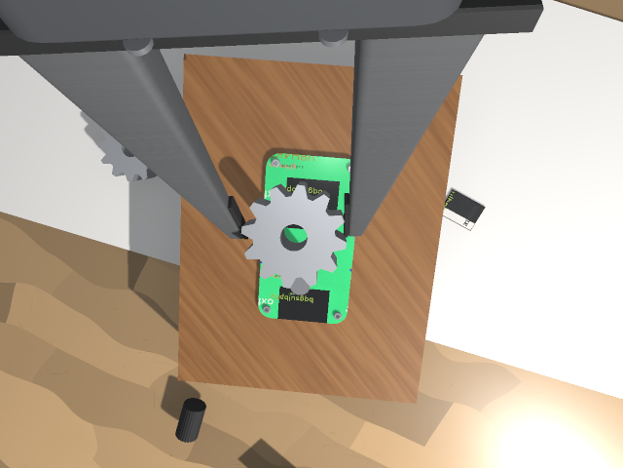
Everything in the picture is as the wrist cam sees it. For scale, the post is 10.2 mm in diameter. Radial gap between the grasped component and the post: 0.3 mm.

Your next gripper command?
Move the grasped component 0.7 mm left and 32.8 mm toward the bottom of the picture. Then push it straight on.
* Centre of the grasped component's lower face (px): (296, 230)
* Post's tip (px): (300, 285)
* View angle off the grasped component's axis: 12°
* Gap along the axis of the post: 26.8 mm
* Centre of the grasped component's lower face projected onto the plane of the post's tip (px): (301, 219)
